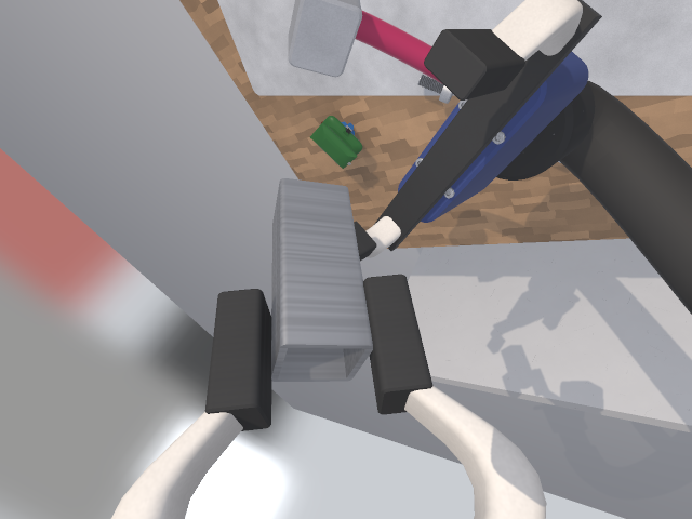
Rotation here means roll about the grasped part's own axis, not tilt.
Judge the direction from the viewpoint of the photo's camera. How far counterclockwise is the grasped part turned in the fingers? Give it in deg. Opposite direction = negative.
-16.0
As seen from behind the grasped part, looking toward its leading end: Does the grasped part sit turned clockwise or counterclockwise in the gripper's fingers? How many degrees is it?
16.0 degrees clockwise
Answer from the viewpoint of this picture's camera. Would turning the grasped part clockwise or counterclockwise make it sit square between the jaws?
Counterclockwise
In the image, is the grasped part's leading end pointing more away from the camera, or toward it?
Away
